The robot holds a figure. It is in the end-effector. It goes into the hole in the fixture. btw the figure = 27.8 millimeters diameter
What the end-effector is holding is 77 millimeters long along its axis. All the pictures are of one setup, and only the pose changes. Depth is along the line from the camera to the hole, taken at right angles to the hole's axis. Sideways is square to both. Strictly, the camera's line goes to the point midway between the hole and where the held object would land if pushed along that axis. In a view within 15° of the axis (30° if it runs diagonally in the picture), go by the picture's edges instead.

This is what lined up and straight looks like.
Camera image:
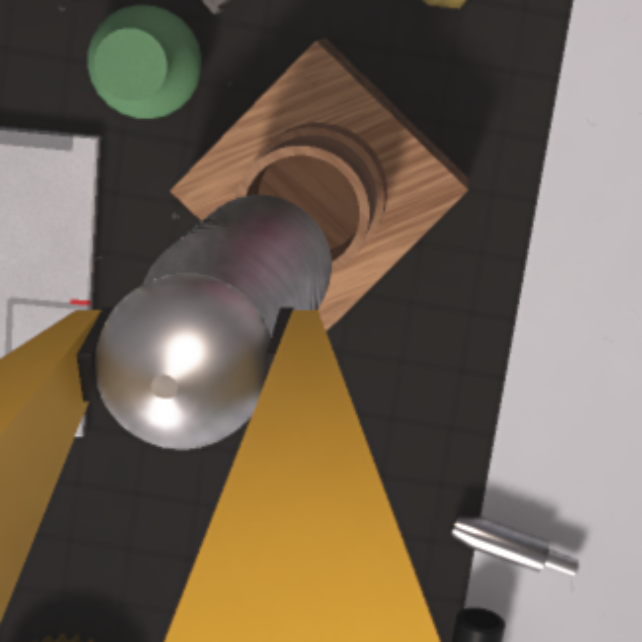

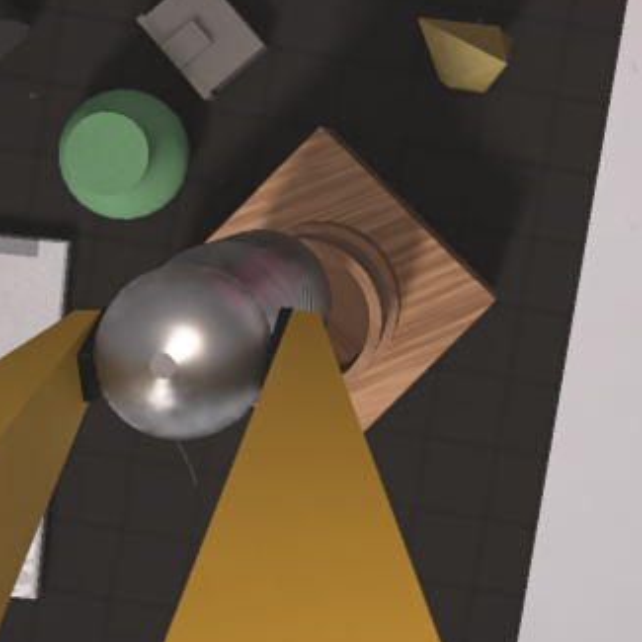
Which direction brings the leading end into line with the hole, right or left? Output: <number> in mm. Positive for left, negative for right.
-6.4

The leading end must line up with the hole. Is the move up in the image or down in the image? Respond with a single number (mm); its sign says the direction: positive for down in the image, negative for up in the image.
5.1

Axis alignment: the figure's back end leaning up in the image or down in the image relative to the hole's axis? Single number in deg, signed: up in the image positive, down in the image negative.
0.0

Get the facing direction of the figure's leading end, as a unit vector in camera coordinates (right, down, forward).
[0.00, -0.02, 1.00]

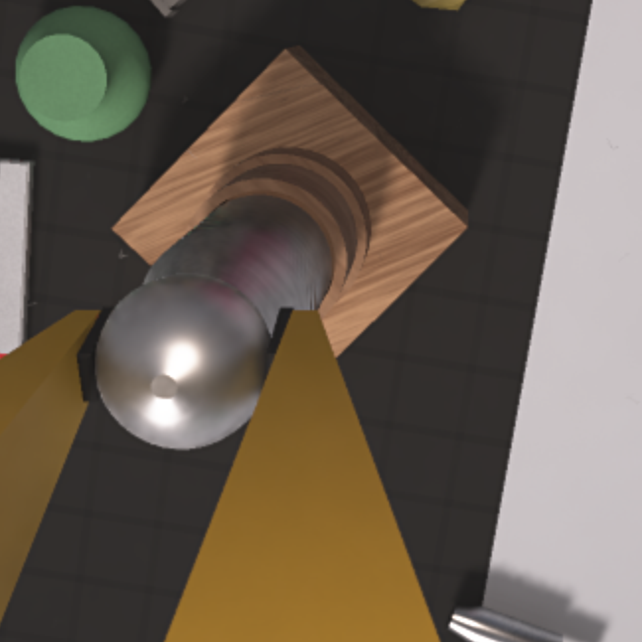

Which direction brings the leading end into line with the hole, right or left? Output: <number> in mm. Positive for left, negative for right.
0.0

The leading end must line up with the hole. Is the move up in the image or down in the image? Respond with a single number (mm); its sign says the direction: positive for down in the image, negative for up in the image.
-0.1

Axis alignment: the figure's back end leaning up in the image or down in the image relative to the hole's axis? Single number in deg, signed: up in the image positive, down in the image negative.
0.0

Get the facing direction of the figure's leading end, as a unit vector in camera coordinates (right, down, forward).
[0.00, -0.15, 0.99]

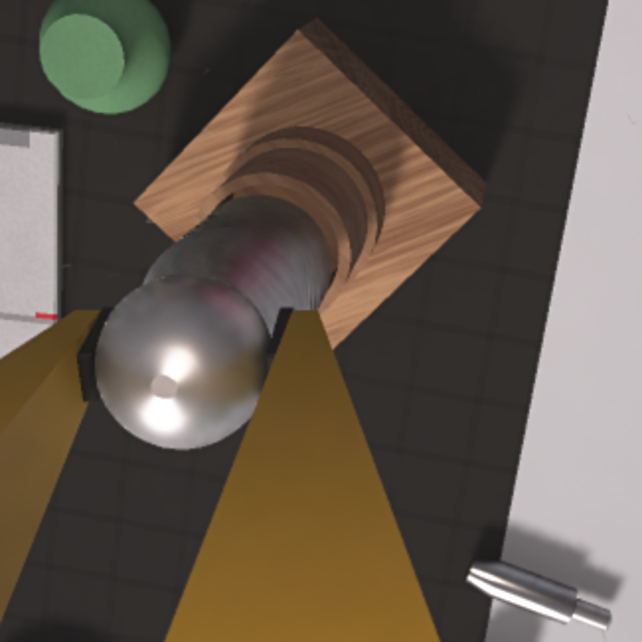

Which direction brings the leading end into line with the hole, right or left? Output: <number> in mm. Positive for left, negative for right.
0.1

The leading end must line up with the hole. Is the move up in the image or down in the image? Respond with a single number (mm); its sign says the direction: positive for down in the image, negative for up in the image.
-0.1

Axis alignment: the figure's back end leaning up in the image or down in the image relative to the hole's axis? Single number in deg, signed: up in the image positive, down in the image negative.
6.0

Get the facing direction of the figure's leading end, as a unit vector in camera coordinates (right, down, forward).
[0.00, -0.15, 0.99]

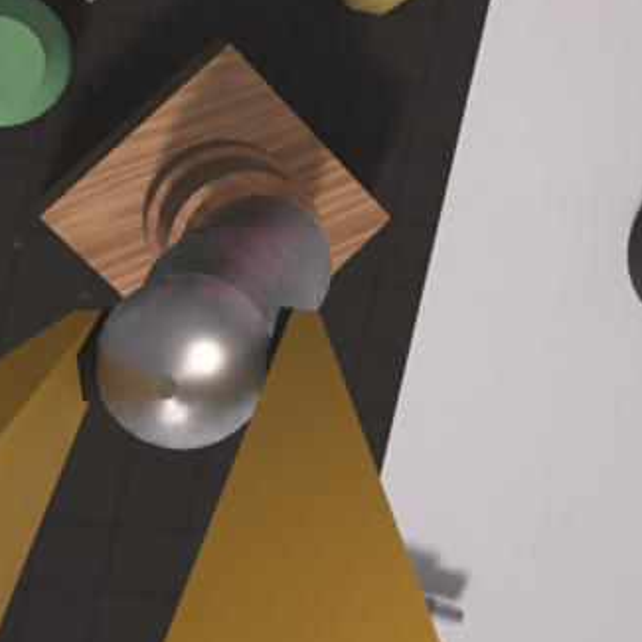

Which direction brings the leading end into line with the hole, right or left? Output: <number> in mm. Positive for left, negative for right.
0.0

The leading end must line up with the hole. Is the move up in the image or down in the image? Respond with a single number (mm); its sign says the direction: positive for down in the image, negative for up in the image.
0.0

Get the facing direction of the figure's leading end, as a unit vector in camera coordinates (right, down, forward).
[0.00, -0.15, 0.99]

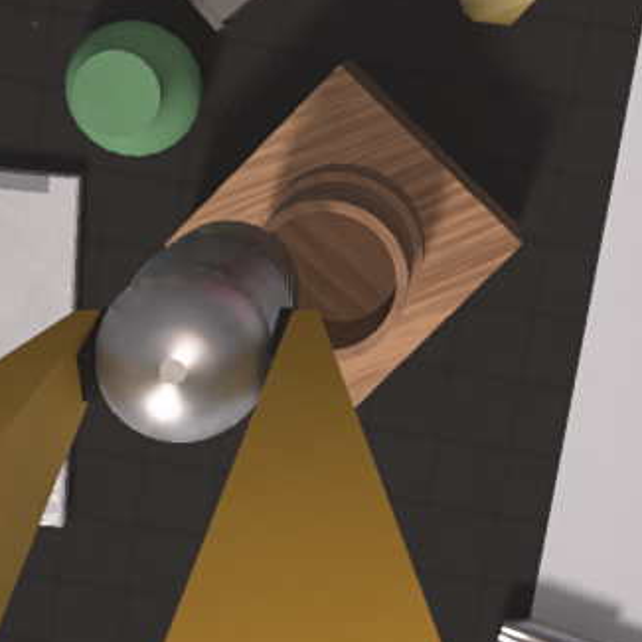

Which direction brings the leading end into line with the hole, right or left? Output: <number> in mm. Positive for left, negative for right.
-18.6

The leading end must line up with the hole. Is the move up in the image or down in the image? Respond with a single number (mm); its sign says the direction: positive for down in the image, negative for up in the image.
-1.2

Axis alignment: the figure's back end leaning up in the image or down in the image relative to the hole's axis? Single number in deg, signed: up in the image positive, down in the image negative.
6.2

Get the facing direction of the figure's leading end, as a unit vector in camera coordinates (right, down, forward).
[-0.10, -0.05, 0.99]

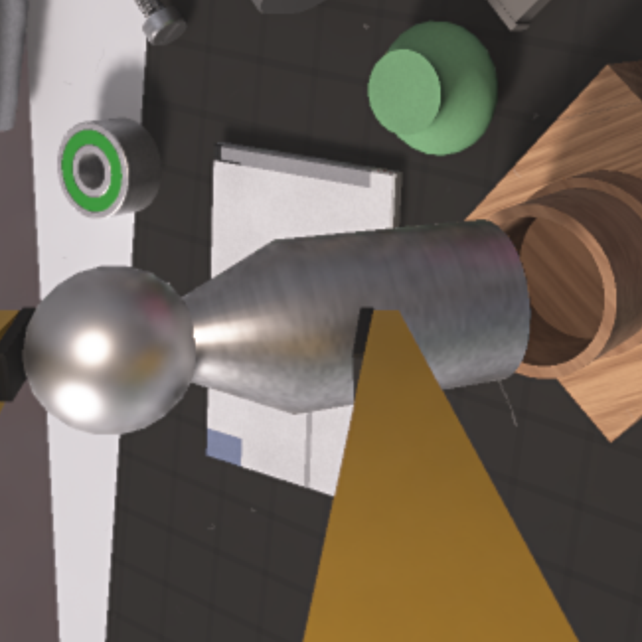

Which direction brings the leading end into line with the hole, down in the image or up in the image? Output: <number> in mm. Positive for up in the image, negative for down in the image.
-2.0

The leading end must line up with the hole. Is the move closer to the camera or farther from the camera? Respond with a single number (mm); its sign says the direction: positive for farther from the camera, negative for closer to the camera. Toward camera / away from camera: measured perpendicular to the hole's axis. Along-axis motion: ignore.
1.0

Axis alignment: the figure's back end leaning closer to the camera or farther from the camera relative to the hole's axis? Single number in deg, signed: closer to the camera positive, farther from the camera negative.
-29.1

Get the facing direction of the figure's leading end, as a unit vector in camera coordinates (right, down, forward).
[0.88, -0.07, 0.47]

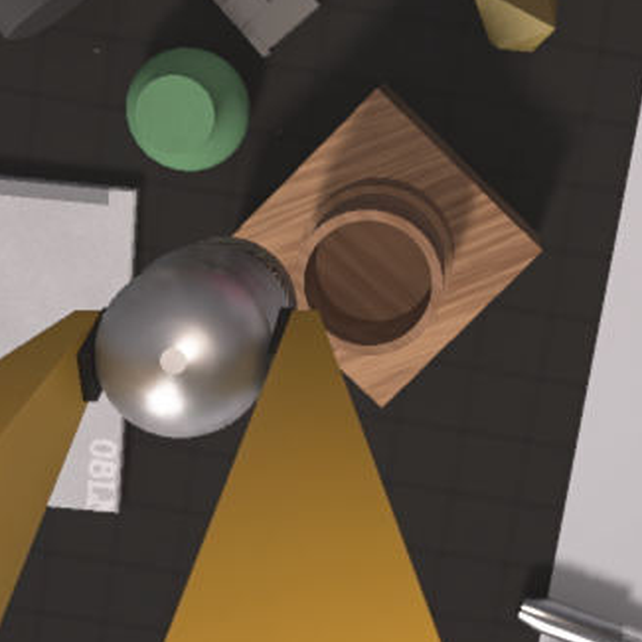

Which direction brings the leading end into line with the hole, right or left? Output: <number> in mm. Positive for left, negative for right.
-25.3

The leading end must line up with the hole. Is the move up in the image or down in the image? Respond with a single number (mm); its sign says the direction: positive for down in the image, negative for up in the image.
2.1

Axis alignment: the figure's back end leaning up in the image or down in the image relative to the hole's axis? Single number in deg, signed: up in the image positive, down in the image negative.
8.9

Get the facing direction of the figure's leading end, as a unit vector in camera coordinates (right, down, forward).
[-0.11, 0.01, 0.99]
